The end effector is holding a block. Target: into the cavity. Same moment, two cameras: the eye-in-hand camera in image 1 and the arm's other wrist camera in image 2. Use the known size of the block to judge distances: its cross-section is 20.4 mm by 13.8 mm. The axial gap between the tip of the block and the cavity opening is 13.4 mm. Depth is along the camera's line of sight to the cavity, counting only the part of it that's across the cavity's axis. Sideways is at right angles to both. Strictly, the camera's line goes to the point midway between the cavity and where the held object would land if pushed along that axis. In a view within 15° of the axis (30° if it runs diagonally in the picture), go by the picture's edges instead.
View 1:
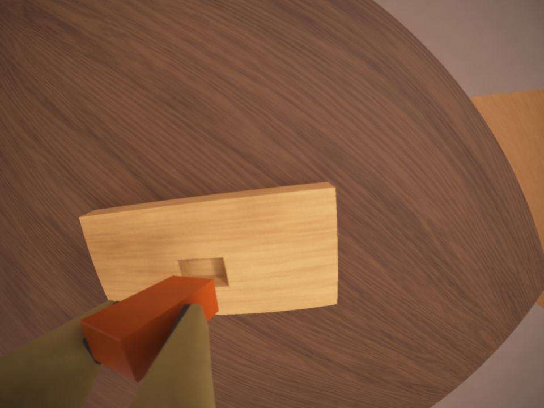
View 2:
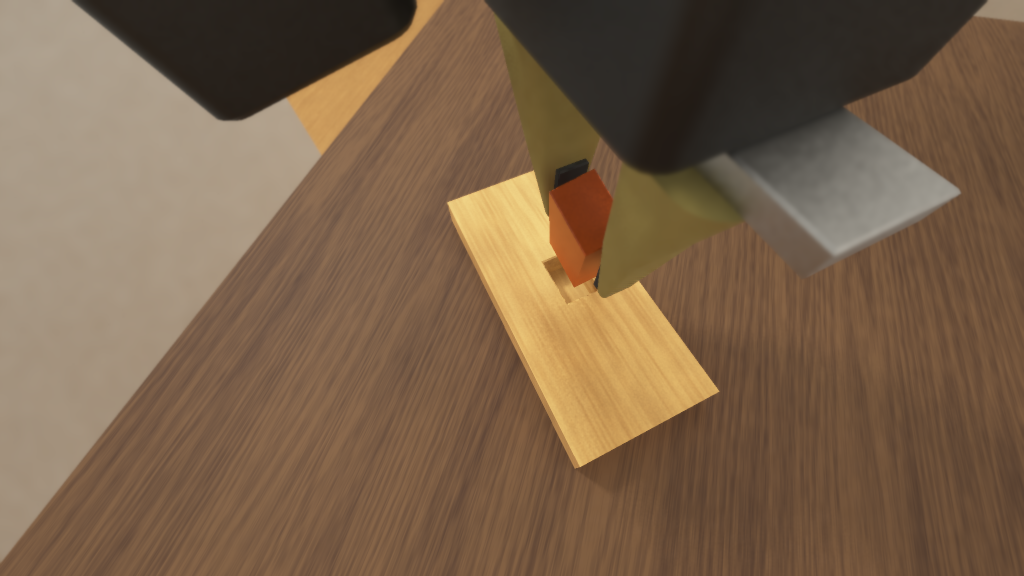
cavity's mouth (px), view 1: (202, 274)
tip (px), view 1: (195, 292)
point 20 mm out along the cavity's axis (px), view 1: (190, 299)
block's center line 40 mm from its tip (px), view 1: (125, 338)
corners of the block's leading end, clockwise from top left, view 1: (173, 275), (214, 278), (219, 310), (179, 304)
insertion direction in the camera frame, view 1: [0.00, -0.25, 0.97]
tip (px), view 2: (577, 257)
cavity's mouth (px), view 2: (570, 275)
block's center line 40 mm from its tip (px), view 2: (587, 221)
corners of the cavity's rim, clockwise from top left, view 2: (542, 262), (573, 249), (599, 288), (567, 303)
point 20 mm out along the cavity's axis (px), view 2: (577, 248)
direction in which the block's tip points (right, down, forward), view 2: [0.10, 0.17, 0.98]
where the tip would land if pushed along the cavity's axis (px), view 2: (573, 274)
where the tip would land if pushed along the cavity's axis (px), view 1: (203, 276)

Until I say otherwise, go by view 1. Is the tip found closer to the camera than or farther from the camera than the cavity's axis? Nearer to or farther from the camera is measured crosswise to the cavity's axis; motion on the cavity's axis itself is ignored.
farther

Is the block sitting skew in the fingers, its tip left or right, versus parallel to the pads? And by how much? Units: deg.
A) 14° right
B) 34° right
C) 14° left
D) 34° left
A

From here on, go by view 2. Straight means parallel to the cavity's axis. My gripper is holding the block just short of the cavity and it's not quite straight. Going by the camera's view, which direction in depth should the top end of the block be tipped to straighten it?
Away from the camera

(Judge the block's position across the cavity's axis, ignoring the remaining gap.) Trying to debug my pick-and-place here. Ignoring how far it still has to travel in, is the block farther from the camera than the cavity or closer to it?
Farther
